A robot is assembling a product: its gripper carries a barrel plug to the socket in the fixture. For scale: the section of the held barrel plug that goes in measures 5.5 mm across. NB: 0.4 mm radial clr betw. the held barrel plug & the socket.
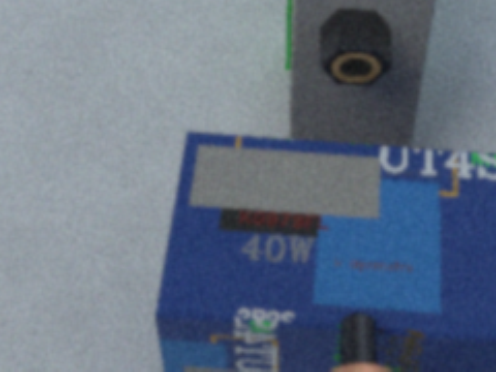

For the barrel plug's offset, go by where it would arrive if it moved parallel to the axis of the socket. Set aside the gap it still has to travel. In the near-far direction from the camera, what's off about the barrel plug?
It's too near the camera.

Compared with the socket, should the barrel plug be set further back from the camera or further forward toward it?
Further back

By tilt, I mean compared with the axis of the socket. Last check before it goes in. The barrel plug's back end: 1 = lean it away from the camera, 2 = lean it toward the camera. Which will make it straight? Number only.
1

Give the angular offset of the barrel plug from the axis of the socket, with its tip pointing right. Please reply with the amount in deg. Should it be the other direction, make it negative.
-1

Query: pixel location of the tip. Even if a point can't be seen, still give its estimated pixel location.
[357, 319]

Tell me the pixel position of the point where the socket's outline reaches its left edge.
[338, 68]

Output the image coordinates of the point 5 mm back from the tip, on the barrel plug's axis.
[358, 350]

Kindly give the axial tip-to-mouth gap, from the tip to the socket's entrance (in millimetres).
46.3 mm

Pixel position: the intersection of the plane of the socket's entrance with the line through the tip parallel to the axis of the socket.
[353, 64]

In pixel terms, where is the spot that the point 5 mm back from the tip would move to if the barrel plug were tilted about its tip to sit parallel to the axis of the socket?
[358, 353]

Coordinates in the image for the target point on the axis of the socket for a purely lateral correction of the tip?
[360, 322]
